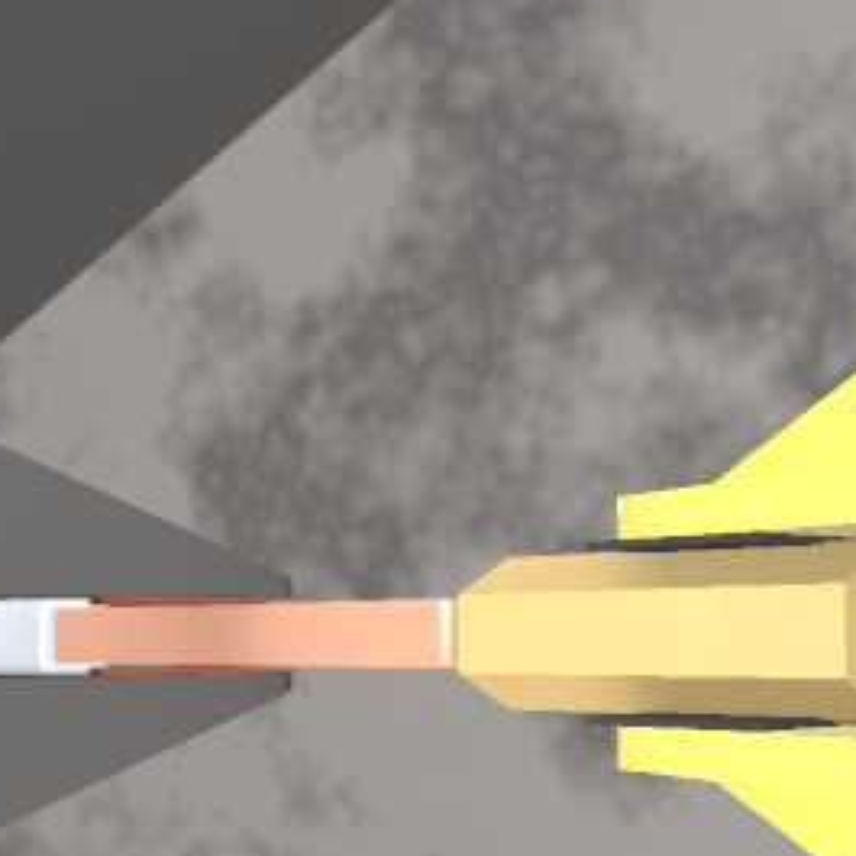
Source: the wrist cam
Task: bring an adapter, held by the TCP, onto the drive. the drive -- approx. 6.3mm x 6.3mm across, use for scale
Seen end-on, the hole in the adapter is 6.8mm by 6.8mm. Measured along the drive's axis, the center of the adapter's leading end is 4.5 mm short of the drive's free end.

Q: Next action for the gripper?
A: It's lined up and straight, so guide it straight on.
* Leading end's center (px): [506, 633]
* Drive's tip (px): [472, 633]
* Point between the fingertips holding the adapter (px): [644, 632]
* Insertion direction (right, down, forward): [-0.75, 0.04, 0.66]
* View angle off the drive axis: 41.0 deg
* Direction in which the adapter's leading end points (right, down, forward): [-0.75, 0.04, 0.66]
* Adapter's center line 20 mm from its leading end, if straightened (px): [672, 632]
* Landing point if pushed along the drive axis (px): [472, 633]
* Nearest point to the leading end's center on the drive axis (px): [506, 633]
